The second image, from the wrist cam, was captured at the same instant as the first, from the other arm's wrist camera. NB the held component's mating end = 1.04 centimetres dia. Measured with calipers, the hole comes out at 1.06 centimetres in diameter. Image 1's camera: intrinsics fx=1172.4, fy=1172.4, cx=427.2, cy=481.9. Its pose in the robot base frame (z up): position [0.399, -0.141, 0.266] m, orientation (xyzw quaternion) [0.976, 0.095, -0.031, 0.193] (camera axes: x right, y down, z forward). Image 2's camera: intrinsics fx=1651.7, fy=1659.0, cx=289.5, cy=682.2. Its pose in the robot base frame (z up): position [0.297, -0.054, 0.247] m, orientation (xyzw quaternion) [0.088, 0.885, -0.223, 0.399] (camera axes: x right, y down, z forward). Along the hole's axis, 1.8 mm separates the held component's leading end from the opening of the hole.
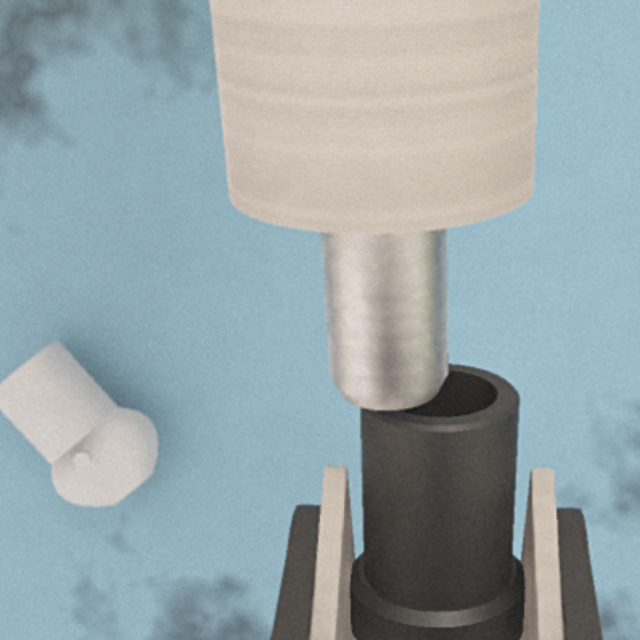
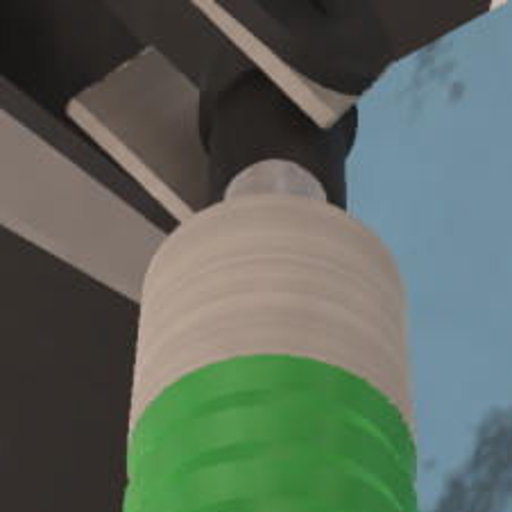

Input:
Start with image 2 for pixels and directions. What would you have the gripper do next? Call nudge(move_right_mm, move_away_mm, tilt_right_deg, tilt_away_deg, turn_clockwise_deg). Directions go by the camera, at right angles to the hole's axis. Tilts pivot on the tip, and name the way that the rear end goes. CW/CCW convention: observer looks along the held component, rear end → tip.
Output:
nudge(0.1, 5.5, 0, 2, 0)
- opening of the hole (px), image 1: (439,392)
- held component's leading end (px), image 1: (389,388)
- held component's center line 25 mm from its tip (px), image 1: (379,95)
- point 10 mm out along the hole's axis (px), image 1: (441,287)
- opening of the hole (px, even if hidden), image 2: (276,233)
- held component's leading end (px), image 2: (275,198)
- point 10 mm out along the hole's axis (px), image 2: (275,295)
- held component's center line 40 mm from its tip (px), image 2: (271,471)
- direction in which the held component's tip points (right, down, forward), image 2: [0.00, -0.76, 0.65]
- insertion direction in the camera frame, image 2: [0.00, -0.78, 0.63]
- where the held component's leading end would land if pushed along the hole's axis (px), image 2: (275,187)
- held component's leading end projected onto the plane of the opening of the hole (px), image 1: (389,407)
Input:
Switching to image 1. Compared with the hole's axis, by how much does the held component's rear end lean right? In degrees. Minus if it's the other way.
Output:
-1
